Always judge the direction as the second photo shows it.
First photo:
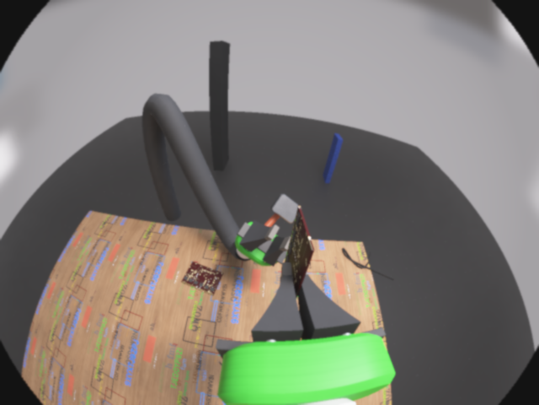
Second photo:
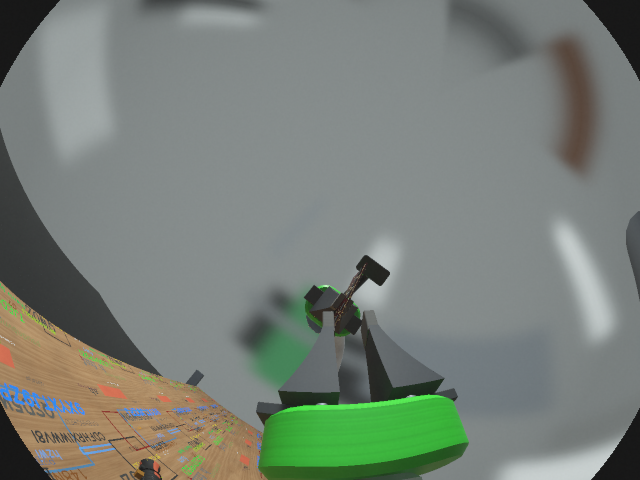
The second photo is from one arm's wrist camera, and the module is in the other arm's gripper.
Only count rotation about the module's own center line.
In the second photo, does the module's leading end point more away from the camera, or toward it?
Toward
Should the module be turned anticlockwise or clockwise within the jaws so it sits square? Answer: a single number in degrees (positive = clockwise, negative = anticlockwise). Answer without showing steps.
9
